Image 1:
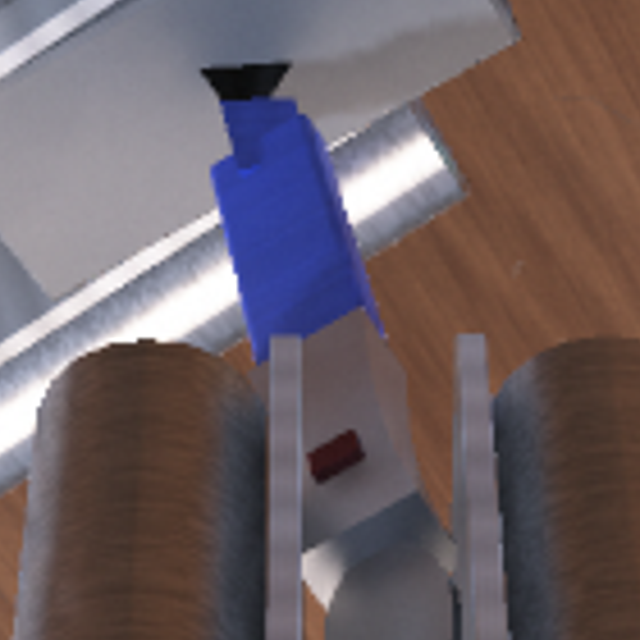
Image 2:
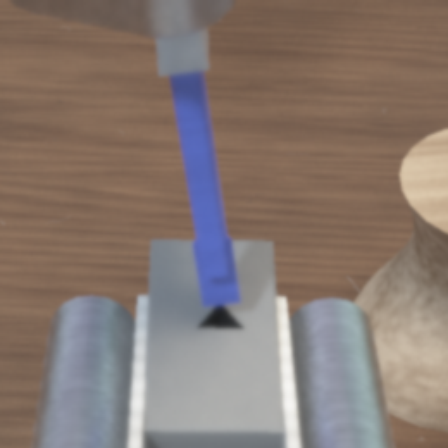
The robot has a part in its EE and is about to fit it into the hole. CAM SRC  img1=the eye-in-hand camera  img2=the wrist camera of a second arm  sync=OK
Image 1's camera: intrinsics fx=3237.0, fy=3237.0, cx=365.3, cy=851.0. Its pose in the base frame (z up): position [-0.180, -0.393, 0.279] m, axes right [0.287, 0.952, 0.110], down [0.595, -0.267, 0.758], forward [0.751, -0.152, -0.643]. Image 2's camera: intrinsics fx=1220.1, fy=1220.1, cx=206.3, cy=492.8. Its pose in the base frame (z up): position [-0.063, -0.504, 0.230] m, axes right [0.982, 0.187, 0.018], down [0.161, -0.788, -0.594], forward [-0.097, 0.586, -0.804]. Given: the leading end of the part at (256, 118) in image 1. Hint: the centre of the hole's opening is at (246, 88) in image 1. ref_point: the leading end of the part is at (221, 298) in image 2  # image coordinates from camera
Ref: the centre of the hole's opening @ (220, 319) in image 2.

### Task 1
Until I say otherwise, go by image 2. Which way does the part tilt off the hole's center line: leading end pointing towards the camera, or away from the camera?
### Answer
Towards

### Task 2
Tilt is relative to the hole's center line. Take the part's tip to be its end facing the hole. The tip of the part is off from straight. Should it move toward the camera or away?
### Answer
away

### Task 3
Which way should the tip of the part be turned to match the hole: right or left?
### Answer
Left

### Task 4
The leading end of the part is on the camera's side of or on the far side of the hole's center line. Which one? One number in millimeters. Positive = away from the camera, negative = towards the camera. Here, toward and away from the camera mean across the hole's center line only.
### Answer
0
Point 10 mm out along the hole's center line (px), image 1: (275, 200)
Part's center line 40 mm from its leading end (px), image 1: (370, 530)
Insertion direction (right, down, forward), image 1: [-0.18, -0.73, 0.66]
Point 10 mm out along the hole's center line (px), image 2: (222, 242)
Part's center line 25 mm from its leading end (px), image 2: (186, 73)
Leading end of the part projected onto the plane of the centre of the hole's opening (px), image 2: (221, 318)
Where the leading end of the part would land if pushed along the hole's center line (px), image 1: (249, 88)

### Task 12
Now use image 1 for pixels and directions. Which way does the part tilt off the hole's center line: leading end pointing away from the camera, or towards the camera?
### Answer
Away

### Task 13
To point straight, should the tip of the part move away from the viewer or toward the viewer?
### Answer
toward
